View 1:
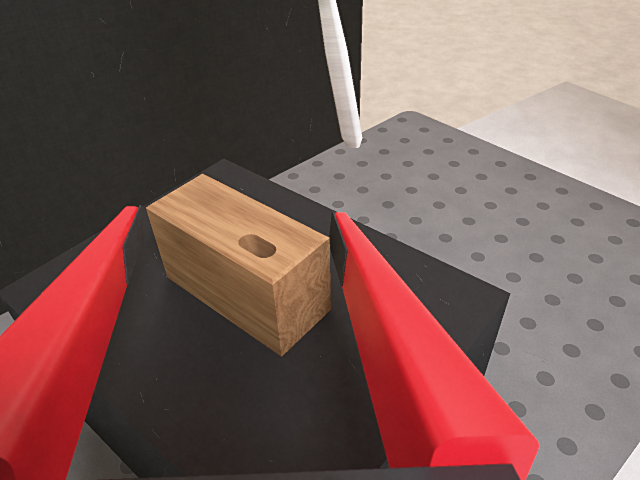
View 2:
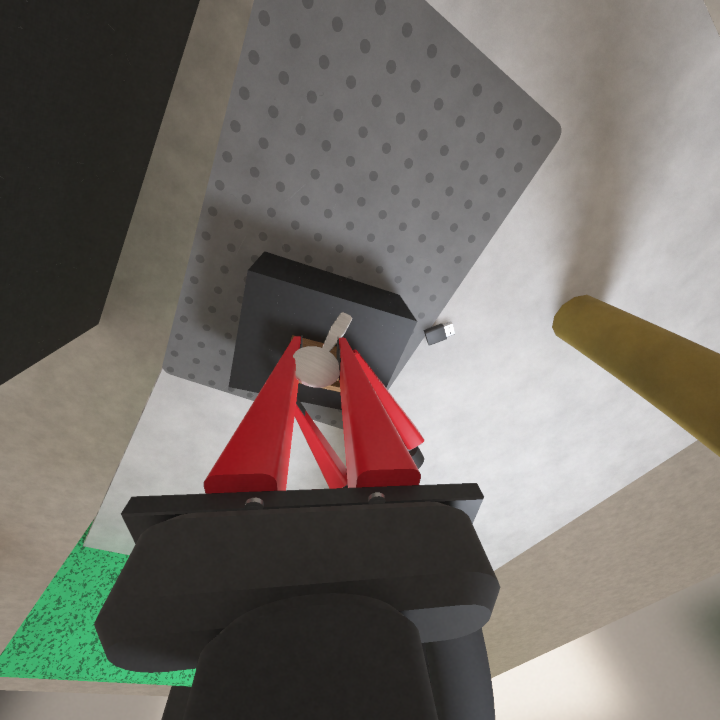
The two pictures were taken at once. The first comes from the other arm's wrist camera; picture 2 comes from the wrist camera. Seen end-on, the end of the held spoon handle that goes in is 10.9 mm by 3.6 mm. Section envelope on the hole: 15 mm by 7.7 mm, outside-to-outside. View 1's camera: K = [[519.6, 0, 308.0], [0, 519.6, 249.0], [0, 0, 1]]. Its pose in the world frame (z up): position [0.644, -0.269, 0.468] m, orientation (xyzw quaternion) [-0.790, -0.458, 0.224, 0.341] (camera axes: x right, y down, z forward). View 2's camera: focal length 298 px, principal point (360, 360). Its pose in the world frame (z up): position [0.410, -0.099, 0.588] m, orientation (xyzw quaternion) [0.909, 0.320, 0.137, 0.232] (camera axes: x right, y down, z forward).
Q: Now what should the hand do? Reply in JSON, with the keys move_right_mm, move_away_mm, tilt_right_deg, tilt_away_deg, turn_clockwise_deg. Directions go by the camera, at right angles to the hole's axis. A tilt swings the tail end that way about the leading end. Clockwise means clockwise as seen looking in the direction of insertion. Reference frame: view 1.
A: {"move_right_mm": -38.1, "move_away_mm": -59.9, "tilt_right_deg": 10, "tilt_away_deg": -11, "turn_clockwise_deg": -7}
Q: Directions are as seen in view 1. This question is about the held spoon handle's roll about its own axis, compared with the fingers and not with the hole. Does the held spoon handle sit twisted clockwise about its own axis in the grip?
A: Yes
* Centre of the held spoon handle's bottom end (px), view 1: (353, 146)
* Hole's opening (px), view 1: (257, 245)
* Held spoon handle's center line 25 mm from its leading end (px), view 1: (342, 87)
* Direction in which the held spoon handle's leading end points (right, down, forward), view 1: [0.22, 0.84, 0.50]
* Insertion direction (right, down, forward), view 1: [0.04, 0.74, 0.67]
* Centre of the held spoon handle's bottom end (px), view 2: (347, 315)
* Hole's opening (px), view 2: (335, 383)
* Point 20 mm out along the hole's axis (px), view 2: (336, 396)
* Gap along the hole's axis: 1.0 mm
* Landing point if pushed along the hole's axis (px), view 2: (347, 314)
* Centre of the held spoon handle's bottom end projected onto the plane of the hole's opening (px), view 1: (353, 148)
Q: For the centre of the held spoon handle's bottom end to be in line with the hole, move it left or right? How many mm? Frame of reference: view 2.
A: 16.0 mm left
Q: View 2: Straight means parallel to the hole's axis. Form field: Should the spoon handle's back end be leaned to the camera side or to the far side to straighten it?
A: The back end should be leaned 7° to the far side.
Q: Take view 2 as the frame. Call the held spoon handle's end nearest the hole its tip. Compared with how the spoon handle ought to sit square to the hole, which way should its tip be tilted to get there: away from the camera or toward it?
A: Toward it
